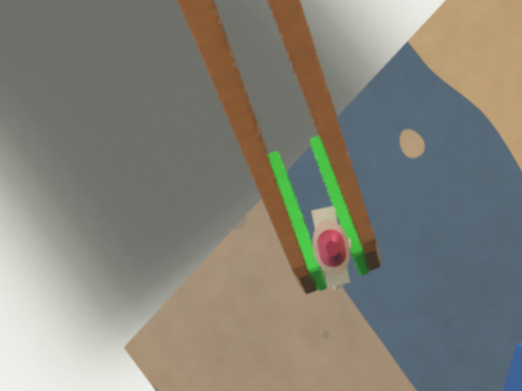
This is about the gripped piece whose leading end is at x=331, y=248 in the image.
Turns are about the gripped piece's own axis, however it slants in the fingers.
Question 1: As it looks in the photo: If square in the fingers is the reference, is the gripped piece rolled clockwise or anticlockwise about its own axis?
Clockwise
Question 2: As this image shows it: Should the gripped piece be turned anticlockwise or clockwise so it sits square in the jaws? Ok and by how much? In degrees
Anticlockwise, 9°
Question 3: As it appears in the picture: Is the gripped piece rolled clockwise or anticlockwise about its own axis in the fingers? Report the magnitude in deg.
Clockwise, 9°
